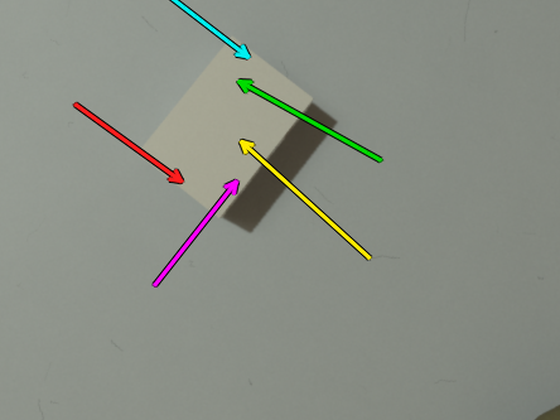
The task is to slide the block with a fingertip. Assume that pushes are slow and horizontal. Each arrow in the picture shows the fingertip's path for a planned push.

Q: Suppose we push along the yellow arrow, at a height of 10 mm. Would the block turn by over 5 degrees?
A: No.
